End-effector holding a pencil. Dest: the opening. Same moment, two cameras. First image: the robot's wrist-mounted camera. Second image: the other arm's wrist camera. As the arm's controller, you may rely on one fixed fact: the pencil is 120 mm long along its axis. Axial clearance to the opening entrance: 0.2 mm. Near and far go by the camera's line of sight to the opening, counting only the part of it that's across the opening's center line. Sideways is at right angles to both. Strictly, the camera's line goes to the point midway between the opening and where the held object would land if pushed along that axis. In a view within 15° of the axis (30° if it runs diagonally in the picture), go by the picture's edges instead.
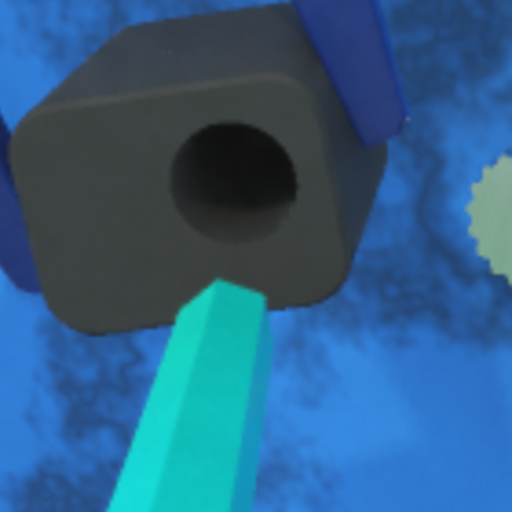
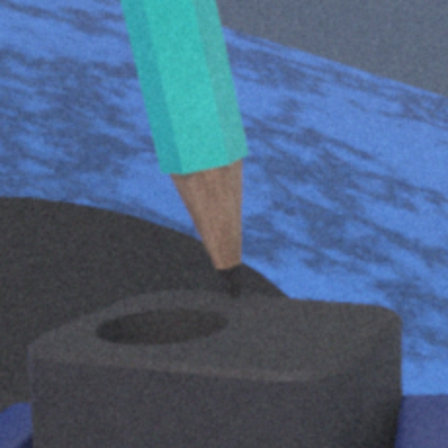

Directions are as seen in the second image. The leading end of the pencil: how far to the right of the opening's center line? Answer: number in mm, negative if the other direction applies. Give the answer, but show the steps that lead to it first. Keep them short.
Leading end at [235, 297], opening at [162, 325]
Gap along the axis ≈ 0.2 mm
Pushed straight in, it lands at [235, 299]
Its miss has a component of 74.2 px to the right
Scale that way ≈ 8.55 px/mm
Offset = 74.2 / 8.55 = 8.7 mm
So: 8.7
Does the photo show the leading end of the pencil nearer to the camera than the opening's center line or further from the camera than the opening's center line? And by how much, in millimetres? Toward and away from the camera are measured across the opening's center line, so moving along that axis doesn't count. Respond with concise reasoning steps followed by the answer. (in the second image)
The second image: leading end at [235, 297], opening at [162, 325]
The first image: leading end at [235, 293], opening at [233, 183]
Let g be the gap along the axis, d the offset away from the second image's camera, and s the offset to the right in the second image
s ≈ 8.7 mm
In the second image it looks 2.9 mm out along the axis: 0.96 g + 0.27 d - 0.01 s = 2.9
In the first image it looks 6.8 mm across the axis (right is positive): 0.94 d - 0.33 s = 6.8
Solving: g = 0.2 mm, d = 10.3 mm
So: further, 10.3 mm
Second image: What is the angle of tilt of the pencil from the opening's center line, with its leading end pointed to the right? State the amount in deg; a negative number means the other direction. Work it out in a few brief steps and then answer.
Leading end at [235, 297]
30 mm back along its center line: [182, 63]
If it were straight, that would be at [228, 58]
The difference has a component of 45.9 px to the left
At about 8.49 px/mm, that's 45.9 / 8.49 = 5.4 mm
Its tail end leans asin(5.4 / 30) = 10° that way, so its leading end points to the right
So: 10
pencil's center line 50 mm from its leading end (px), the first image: [208, 405]
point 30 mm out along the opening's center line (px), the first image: [182, 267]
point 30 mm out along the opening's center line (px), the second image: [151, 63]
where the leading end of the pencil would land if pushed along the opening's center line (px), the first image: [235, 292]
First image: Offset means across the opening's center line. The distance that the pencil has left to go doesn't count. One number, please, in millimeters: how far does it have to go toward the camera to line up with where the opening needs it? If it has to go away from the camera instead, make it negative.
+11.9 mm
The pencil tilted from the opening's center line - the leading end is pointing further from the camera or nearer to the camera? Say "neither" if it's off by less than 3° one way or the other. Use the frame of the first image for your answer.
further
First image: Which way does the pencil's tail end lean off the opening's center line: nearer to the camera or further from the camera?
nearer
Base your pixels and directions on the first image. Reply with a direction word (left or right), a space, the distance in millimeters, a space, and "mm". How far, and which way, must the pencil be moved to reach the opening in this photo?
left 6.3 mm
